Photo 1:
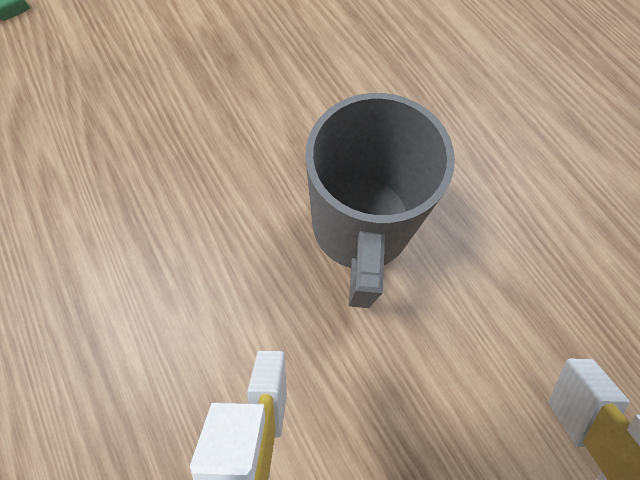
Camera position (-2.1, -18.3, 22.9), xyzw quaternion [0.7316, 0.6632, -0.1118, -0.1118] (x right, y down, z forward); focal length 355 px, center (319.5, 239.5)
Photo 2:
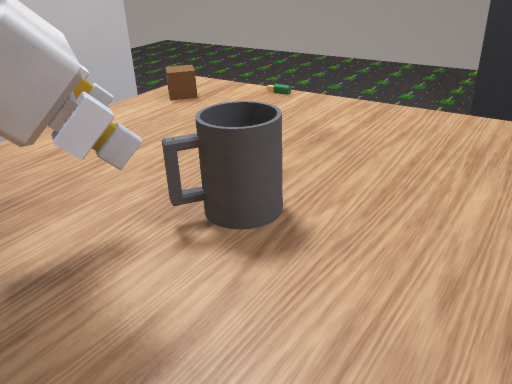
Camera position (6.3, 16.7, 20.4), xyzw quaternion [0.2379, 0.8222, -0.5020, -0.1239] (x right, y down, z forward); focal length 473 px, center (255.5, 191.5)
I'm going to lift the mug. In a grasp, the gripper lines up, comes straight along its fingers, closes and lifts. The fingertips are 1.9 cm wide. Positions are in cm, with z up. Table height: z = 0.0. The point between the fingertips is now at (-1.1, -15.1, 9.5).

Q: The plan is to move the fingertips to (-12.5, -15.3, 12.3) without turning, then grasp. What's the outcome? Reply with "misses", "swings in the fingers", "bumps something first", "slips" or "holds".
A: misses

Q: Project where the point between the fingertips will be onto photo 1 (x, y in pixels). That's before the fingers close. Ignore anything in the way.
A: (376, 58)

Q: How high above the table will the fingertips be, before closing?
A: 12.3 cm

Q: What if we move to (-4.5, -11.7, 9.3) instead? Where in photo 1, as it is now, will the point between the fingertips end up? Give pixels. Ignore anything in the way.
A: (487, 273)

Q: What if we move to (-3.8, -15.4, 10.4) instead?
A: (402, 295)

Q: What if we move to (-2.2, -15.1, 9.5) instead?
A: (413, 343)

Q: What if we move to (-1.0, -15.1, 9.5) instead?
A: (420, 380)

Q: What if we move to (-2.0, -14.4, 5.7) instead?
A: (409, 350)

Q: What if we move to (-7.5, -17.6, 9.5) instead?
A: (328, 214)

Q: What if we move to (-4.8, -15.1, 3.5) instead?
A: (378, 298)

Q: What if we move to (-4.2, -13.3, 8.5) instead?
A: (442, 288)
